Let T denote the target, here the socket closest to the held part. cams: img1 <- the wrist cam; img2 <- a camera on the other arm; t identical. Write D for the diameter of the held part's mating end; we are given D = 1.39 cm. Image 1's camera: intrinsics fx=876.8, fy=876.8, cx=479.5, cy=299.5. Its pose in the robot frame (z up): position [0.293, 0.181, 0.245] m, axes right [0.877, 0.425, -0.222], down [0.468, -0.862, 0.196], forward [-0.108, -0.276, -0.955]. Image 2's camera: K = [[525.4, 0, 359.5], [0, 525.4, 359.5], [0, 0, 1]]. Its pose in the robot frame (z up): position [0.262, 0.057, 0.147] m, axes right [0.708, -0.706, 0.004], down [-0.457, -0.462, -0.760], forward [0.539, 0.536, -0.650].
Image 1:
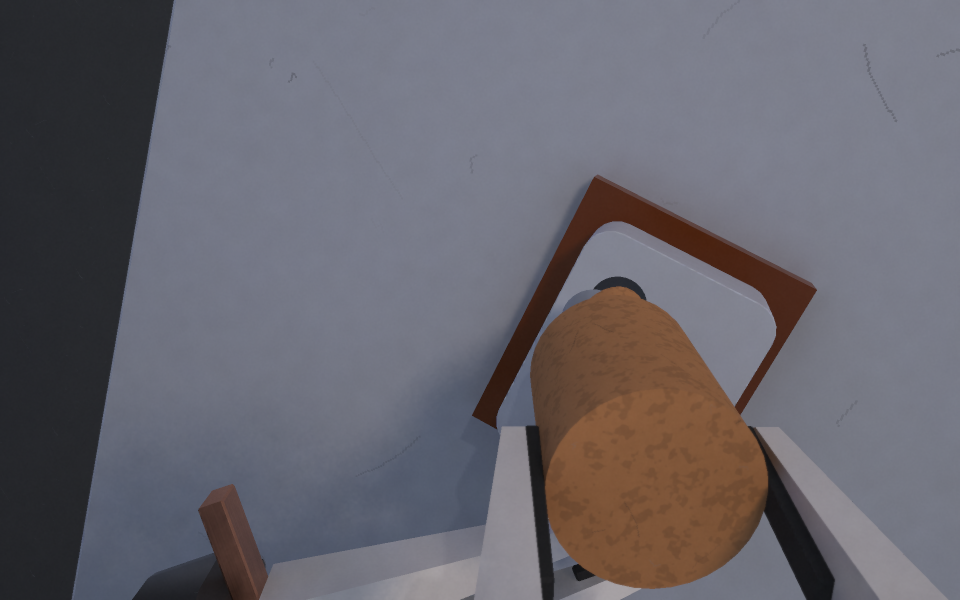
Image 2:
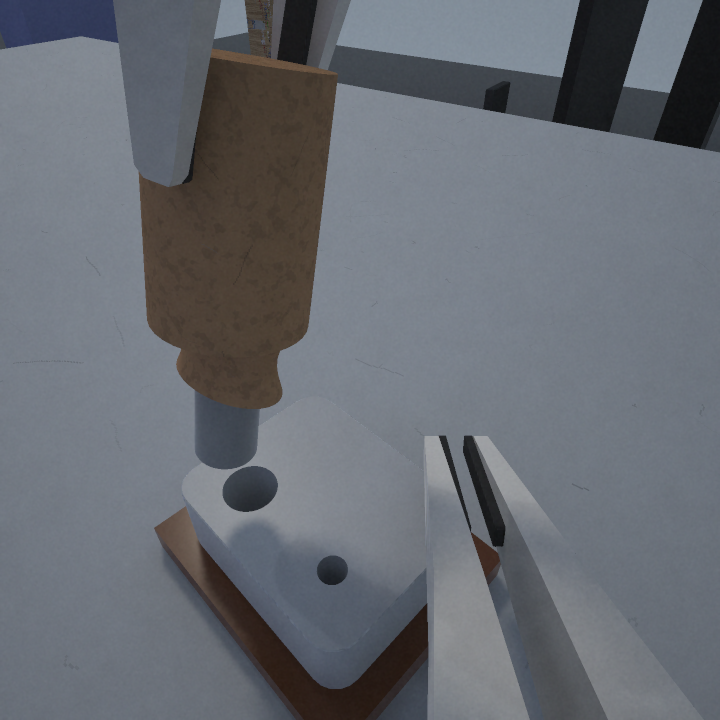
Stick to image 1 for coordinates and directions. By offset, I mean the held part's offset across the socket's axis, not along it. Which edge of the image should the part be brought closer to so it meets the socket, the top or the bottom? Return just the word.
bottom

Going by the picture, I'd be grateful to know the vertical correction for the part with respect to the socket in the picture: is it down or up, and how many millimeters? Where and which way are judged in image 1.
Down, 0.9 mm

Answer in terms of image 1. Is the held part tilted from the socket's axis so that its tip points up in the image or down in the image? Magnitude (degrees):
up, 5°

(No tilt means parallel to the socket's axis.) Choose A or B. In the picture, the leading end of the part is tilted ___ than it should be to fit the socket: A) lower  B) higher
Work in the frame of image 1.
B

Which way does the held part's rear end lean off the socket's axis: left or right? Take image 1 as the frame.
right
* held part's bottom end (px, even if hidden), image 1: (591, 318)
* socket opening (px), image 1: (617, 305)
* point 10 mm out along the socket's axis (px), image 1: (614, 313)
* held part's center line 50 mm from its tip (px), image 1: (624, 407)
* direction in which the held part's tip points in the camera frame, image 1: [0.01, -0.28, 0.96]
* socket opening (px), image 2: (250, 488)
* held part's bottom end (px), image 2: (226, 449)
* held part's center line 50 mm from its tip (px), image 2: (233, 239)
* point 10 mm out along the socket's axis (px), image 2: (245, 463)
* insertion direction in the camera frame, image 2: [0.00, 0.76, 0.65]
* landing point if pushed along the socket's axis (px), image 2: (239, 500)
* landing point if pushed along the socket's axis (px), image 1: (599, 300)

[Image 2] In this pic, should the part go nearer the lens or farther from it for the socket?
Farther

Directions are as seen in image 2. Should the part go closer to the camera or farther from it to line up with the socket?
Farther

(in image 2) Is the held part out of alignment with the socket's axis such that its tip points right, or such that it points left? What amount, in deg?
left, 11°
